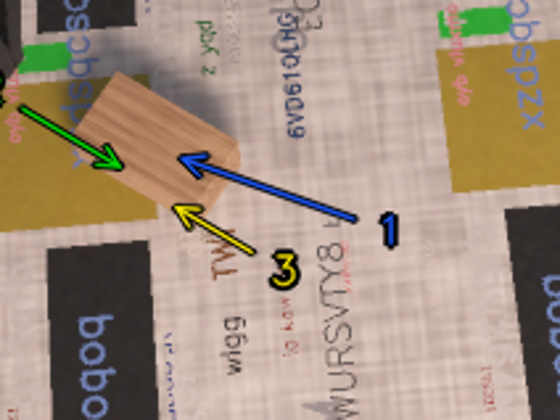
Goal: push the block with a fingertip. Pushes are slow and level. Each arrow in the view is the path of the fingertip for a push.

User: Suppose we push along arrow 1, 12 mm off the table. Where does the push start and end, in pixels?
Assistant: From (354, 219) to (182, 158)

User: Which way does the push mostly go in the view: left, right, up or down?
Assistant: left

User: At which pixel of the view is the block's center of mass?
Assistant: (157, 149)

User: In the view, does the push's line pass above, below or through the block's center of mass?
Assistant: Through it

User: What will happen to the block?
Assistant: It slides along with almost no turn.
